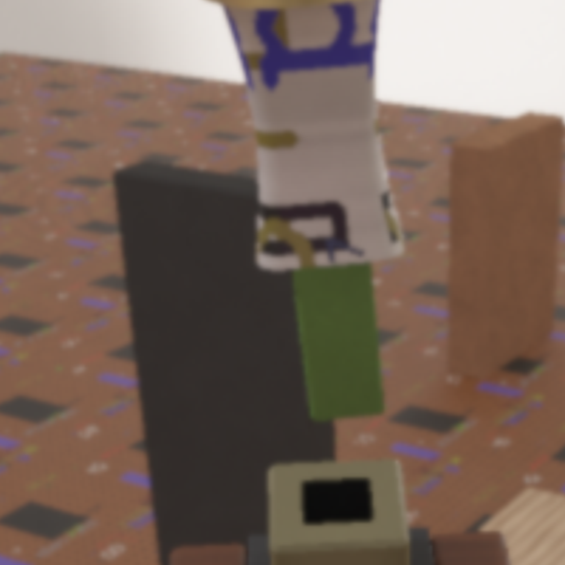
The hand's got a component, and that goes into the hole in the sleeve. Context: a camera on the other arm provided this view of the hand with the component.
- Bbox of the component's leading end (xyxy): [310, 380, 386, 422]

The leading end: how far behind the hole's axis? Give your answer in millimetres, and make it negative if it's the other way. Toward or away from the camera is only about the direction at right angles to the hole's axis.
0.0
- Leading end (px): (347, 401)

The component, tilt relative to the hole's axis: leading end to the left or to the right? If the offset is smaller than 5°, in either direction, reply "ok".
ok
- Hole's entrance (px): (337, 500)

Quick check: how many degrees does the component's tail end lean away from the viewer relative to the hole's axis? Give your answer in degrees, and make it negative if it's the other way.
6.9
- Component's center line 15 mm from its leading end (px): (323, 189)
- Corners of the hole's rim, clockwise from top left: (300, 480), (370, 476), (374, 522), (302, 525)

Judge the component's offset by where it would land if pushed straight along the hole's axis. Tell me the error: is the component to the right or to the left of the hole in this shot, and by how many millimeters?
To the right, 1.2 millimeters

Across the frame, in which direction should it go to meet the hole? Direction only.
left
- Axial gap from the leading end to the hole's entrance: 8.9 mm
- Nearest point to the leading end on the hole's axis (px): (331, 401)
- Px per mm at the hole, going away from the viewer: 8.5
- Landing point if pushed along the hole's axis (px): (352, 500)
